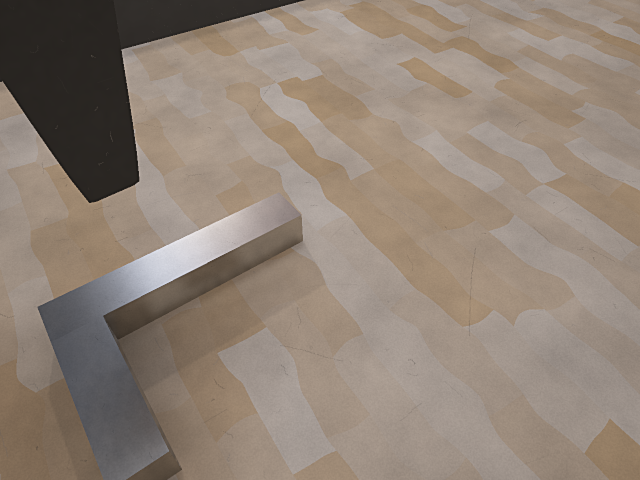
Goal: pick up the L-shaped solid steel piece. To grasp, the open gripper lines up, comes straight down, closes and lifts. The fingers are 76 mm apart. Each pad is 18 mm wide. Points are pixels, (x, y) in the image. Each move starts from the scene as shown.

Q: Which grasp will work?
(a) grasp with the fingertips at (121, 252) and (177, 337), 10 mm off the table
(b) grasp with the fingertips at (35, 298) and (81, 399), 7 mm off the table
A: (a)

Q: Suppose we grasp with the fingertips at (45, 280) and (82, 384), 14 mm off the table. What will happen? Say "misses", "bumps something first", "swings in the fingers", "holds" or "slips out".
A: bumps something first

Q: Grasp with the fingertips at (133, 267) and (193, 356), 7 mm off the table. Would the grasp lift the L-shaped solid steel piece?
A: Yes
